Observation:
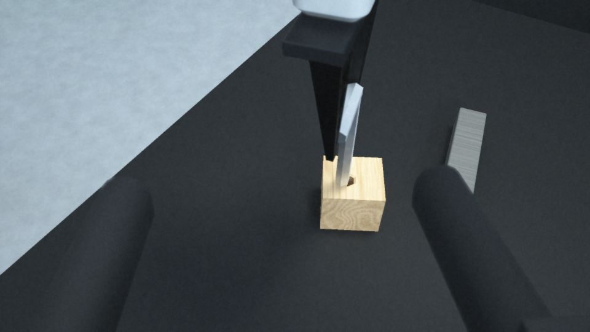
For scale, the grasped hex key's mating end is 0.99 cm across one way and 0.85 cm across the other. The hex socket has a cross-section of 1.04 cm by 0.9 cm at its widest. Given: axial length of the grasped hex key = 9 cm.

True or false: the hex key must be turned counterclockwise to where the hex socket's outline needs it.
True

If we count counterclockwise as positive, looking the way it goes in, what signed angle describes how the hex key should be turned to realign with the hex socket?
16°

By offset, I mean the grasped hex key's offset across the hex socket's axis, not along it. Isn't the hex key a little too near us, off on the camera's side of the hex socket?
Yes

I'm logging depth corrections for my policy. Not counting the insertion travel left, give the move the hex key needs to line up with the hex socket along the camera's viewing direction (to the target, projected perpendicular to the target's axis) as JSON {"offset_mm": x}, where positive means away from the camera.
{"offset_mm": 4.1}

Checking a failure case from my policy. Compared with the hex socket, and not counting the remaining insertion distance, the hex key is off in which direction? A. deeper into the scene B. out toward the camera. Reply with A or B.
B

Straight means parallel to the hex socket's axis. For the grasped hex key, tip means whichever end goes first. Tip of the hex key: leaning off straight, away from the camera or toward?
Away

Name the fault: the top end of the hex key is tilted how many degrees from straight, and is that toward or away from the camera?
7 degrees toward the camera

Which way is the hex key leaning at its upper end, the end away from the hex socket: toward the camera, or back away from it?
Toward the camera

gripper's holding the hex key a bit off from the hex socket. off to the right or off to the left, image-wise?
to the left

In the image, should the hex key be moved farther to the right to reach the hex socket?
Yes
